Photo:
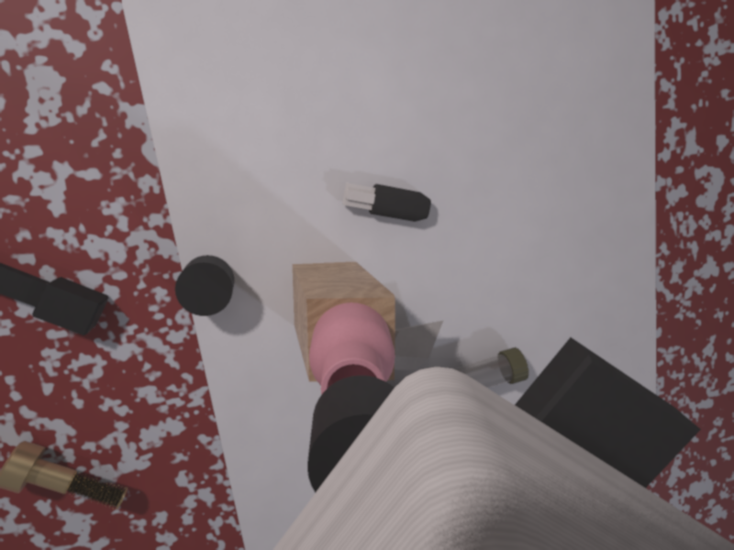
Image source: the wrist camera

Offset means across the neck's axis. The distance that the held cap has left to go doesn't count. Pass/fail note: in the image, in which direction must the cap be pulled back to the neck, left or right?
Left
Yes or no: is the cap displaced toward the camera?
No
